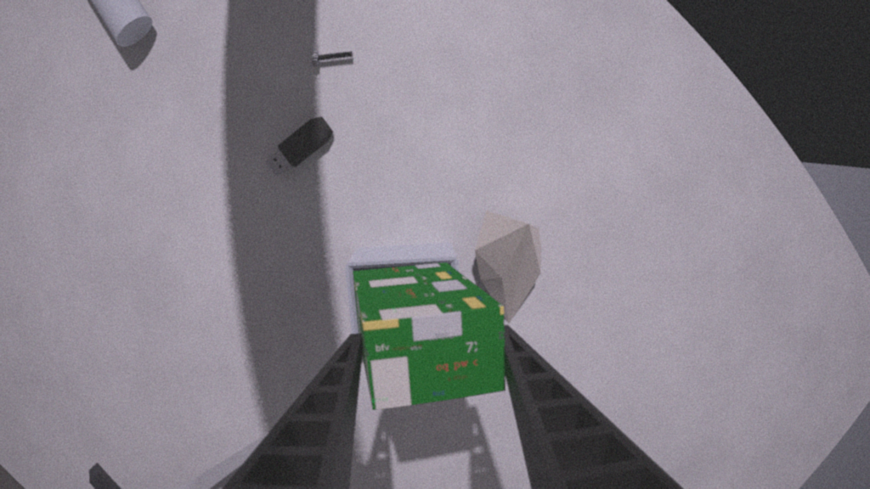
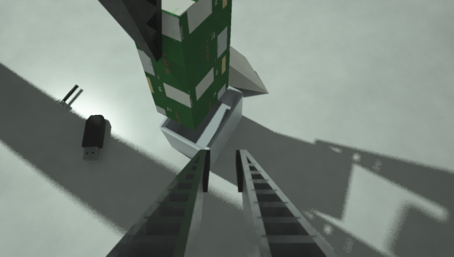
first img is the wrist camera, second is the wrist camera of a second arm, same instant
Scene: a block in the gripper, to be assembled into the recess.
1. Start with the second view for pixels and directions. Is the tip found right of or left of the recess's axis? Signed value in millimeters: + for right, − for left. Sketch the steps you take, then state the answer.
Tip at (194, 99), recess at (202, 110)
Gap along the axis ≈ 13.2 mm
Pushed straight in, it lands at (196, 107)
Its miss has a component of 4.7 px left
Scale that way ≈ 1.23 px/mm
Offset = 4.7 / 1.23 = 3.8 mm
=> -3.8

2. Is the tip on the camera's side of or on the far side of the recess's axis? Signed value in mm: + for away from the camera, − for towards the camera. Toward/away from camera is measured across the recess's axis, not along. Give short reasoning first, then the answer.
The second view: tip at (194, 99), recess at (202, 110)
The first view: tip at (402, 297), recess at (403, 299)
Let g be the gap along the axis, d the offset away from the second view's camera, and s the offset to the right in the second view
s ≈ -3.9 mm
In the second view it looks 9.5 mm out along the axis: 0.48 g + 0.88 d + 0.02 s = 9.5
In the first view it looks -1.1 mm out along the axis: 0.3 g - 0.77 d + 0.56 s = -1.1
Solving: g = 13.1 mm, d = 3.7 mm
=> +3.7

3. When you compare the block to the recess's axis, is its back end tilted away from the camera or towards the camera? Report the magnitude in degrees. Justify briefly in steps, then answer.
Tip at (194, 99)
50 mm back along its center line: (187, 46)
If it were straight, that would be at (182, 57)
The difference has a component of 9.8 px away from the camera
At about 1.31 px/mm, that's 9.8 / 1.31 = 7.5 mm
Its back end leans asin(7.5 / 50) = 9° that way, so its tip points towards the camera
=> Away, 9 deg

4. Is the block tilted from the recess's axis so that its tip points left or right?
Left
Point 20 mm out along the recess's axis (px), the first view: (402, 311)
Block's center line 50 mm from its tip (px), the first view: (418, 326)
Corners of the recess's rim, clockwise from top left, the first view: (352, 269), (451, 263), (454, 328), (358, 334)
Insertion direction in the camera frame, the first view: [-0.04, -0.19, 0.98]
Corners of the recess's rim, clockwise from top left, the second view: (200, 76), (238, 94), (204, 147), (164, 126)
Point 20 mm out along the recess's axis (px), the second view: (199, 97)
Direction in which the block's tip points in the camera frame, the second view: [-0.02, 0.55, 0.83]
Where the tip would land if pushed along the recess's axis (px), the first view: (403, 290)

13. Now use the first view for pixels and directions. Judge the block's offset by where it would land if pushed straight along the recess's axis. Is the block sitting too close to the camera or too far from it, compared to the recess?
Too close

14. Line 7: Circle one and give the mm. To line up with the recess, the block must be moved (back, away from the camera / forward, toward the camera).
Back, away from the camera, 5.3 mm
